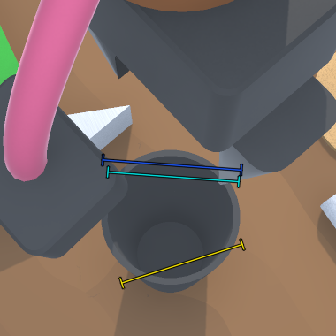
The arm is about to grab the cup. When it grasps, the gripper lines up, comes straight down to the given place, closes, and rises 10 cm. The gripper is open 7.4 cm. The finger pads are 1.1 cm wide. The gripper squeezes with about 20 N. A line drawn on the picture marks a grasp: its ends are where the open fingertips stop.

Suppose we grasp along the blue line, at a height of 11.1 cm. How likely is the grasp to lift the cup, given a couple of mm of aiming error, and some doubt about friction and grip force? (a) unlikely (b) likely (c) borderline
a
